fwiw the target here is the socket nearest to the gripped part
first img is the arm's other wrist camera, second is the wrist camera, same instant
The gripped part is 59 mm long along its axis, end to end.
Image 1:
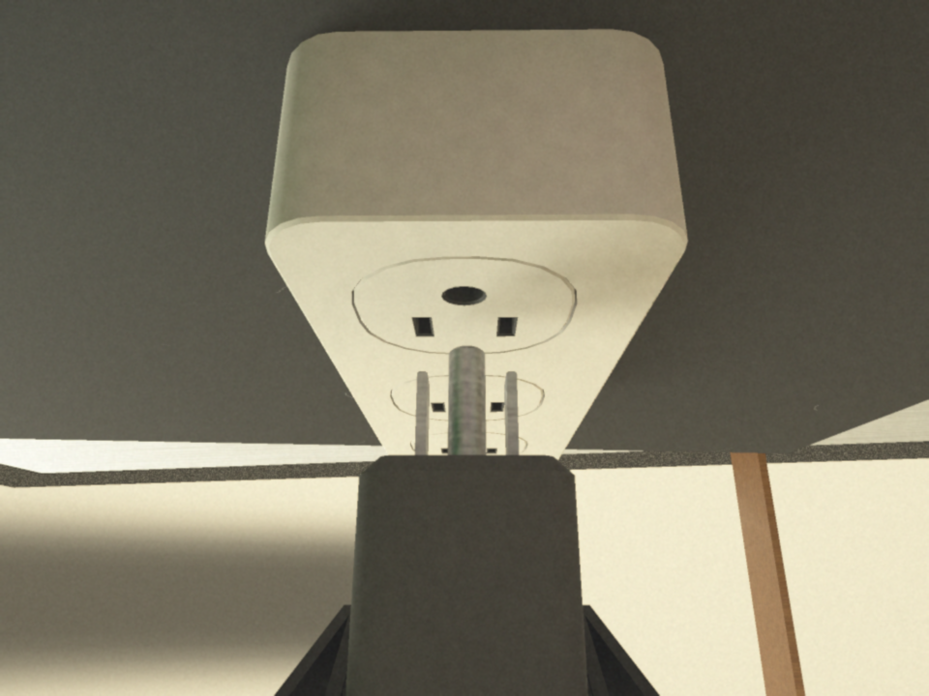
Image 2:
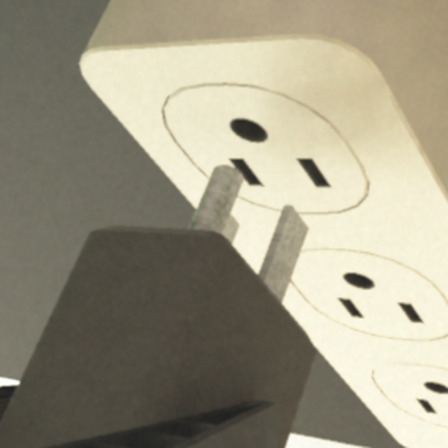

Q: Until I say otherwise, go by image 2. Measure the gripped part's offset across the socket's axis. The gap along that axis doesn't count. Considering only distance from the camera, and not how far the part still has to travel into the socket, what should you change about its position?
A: Move it farther from the camera
